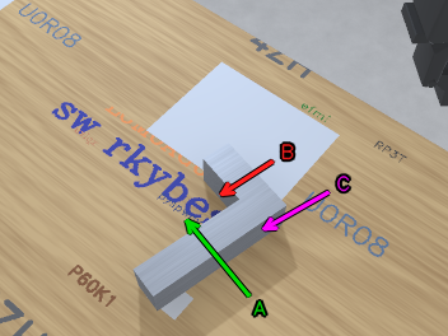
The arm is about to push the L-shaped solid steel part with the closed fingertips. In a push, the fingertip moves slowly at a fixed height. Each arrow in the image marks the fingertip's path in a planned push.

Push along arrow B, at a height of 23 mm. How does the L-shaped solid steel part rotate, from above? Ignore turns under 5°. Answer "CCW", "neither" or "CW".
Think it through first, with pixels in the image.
The push goes from (271, 161) to (222, 194).
In the image, it goes mostly left.
The center of mass is at (218, 226). Projected to the push's height, it's at (218, 220).
The push's line passes above the center of mass.
Pushing left, above the center of mass, turns it counterclockwise.
Answer: CCW
